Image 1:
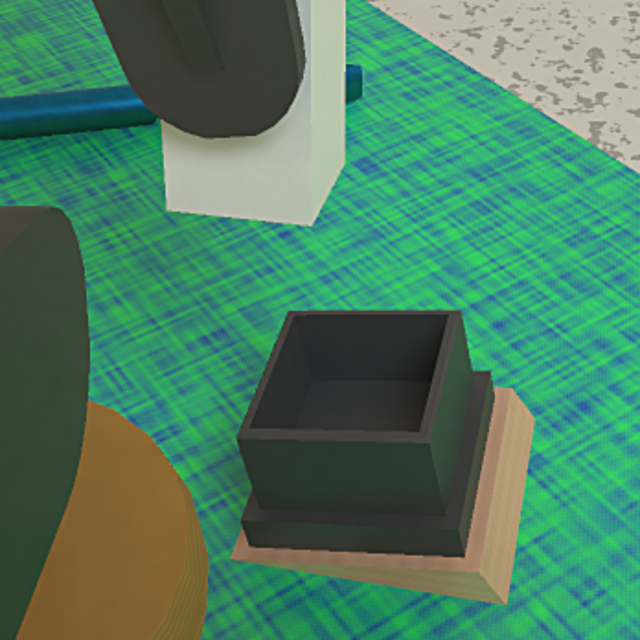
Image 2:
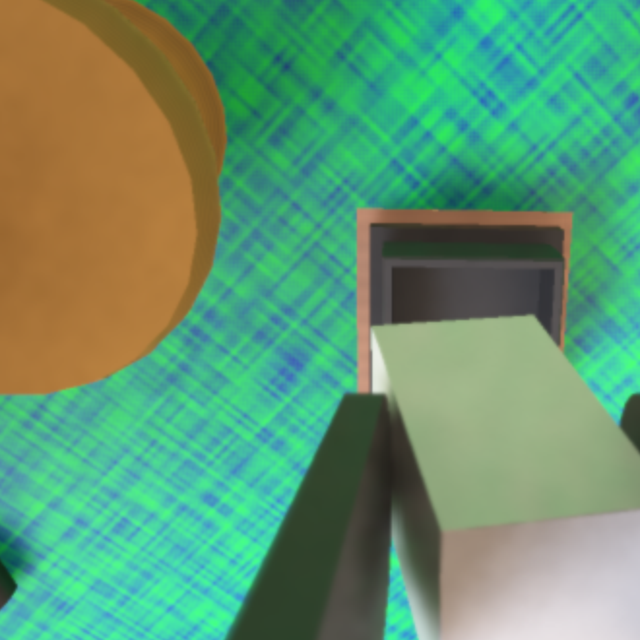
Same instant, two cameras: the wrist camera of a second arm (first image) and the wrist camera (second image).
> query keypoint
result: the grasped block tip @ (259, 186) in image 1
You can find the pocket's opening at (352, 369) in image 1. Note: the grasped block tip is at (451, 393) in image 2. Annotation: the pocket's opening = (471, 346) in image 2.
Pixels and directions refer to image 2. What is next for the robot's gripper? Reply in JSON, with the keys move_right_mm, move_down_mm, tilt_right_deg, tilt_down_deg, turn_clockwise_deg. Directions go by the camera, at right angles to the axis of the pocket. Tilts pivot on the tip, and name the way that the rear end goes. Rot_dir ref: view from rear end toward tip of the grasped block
{"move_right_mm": 4.5, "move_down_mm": 3.7, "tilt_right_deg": -9, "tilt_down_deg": -10, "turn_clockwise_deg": 2}
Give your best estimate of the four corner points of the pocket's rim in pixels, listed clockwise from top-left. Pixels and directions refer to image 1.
(294, 314), (449, 314), (419, 431), (248, 428)
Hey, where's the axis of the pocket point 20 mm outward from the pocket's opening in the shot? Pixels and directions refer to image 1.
(320, 243)
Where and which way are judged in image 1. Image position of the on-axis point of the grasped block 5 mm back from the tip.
(258, 146)
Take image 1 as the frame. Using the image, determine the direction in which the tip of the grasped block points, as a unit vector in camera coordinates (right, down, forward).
[-0.02, 0.90, 0.44]
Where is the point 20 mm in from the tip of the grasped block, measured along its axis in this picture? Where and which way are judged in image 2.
(504, 507)
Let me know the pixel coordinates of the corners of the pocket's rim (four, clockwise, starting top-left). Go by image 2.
(392, 266), (555, 268), (545, 421), (391, 421)
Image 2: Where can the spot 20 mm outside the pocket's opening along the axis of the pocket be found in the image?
(485, 392)
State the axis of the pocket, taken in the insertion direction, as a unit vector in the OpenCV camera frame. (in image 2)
[-0.05, -0.30, 0.95]
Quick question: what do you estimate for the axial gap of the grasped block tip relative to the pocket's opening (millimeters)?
31.4
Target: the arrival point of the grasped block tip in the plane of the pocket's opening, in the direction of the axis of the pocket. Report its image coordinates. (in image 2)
(438, 320)
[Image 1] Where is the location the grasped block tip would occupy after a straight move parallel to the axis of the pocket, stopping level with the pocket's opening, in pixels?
(316, 394)
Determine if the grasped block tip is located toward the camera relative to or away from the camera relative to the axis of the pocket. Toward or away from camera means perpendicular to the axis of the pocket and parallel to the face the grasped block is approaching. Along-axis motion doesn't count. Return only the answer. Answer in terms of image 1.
toward
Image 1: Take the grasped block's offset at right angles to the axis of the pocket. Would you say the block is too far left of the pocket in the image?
Yes
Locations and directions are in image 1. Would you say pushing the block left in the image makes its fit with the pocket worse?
Yes
